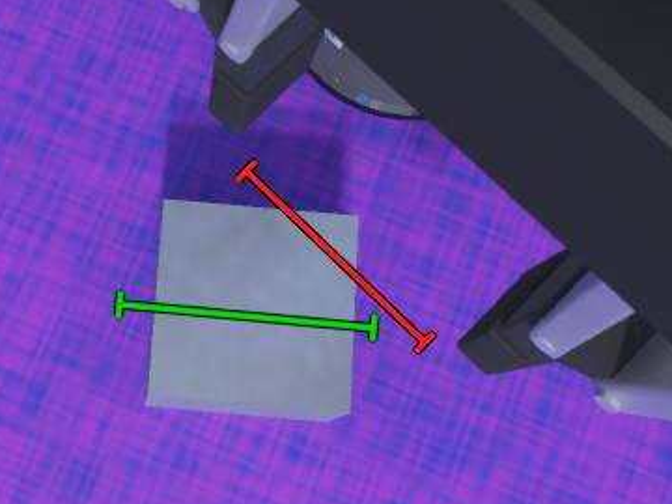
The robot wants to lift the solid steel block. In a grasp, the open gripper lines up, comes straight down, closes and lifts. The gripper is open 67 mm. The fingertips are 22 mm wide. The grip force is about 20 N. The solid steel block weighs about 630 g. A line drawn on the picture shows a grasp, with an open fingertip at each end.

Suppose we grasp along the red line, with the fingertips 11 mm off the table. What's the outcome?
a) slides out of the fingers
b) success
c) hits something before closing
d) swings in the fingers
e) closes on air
a
